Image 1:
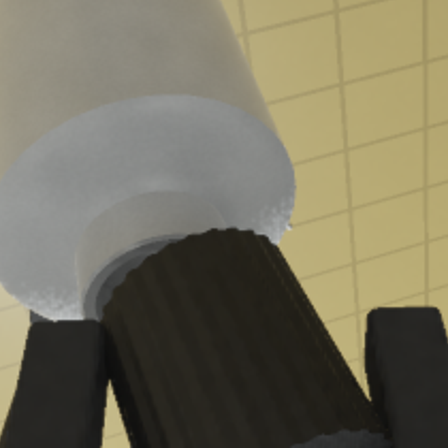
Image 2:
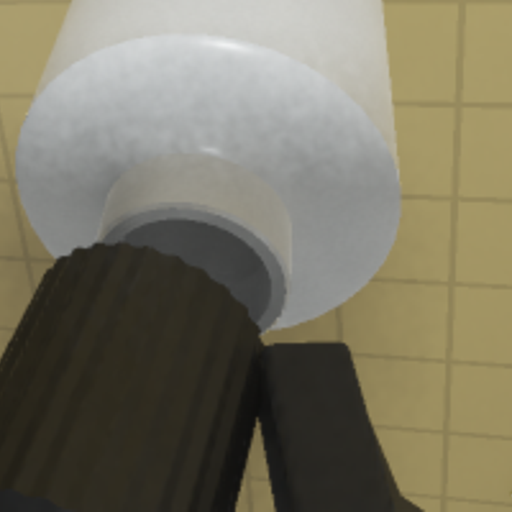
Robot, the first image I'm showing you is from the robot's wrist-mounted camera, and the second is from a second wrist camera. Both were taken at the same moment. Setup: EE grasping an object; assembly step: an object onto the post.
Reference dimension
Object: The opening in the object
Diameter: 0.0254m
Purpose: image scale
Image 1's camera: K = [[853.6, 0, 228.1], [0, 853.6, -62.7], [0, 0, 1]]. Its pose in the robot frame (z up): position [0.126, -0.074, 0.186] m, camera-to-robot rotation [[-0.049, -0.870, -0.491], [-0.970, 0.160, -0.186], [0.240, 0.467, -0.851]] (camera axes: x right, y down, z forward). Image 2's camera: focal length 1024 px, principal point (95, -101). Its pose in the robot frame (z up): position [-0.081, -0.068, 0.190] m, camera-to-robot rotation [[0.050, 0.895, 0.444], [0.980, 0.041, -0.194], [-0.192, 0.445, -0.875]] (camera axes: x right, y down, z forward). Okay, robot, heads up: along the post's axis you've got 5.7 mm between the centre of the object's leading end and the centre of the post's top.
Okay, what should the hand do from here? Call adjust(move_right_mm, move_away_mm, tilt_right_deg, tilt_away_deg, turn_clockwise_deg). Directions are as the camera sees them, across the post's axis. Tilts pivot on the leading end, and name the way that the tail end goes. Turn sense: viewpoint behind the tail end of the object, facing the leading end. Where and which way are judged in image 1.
adjust(-4.4, 3.3, -9, -1, 0)
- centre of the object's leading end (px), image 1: (195, 305)
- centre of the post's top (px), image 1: (162, 295)
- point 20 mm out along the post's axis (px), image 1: (188, 422)
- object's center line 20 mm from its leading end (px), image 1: (251, 431)
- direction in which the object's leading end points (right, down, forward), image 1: [-0.39, -0.44, 0.81]
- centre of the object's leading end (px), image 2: (149, 335)
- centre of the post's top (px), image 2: (188, 281)
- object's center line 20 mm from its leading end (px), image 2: (91, 488)
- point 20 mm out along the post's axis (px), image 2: (167, 428)
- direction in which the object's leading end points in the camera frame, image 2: [0.34, -0.43, 0.84]
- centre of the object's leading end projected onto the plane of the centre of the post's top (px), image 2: (155, 298)
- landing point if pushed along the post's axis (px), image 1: (187, 273)

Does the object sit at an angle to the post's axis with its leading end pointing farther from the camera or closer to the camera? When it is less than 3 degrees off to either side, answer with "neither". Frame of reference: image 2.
neither
